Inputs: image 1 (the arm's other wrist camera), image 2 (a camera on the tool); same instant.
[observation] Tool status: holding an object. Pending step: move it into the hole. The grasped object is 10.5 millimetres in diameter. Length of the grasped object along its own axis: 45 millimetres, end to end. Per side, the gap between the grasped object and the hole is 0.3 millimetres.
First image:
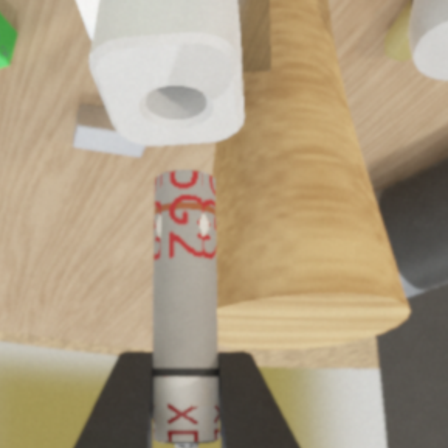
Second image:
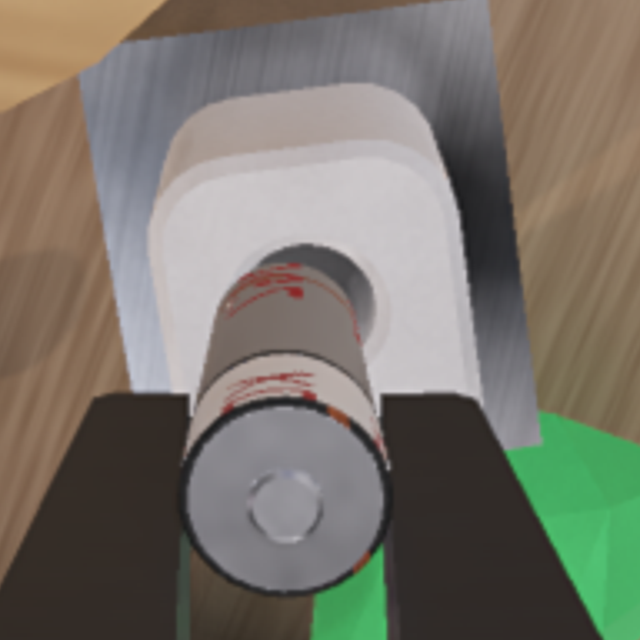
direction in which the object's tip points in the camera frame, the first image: [-0.03, -0.93, 0.37]
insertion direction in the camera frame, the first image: [-0.04, -0.86, 0.51]
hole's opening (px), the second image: (307, 314)
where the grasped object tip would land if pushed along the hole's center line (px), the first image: (185, 117)
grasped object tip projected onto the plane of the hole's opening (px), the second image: (284, 278)
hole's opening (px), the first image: (176, 107)
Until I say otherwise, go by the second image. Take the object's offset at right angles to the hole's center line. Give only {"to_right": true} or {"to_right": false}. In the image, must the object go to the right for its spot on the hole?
{"to_right": true}
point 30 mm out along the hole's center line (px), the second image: (314, 467)
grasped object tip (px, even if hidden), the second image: (285, 332)
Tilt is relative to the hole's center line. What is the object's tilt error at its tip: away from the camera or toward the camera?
The tip is off by 9° away from the camera.
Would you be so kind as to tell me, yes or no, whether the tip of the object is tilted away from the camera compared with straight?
Yes
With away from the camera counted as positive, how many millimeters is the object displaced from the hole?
-3.1 mm
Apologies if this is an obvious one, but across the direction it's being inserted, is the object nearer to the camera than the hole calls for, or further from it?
nearer
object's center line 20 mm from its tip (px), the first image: (185, 294)
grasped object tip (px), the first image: (185, 178)
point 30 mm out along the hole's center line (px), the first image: (173, 267)
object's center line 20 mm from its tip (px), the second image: (285, 393)
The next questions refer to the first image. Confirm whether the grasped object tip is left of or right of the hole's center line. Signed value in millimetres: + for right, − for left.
1.8
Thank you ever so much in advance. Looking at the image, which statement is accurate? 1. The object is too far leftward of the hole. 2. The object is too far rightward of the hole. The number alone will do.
2
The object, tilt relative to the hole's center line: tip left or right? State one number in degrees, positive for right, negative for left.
0
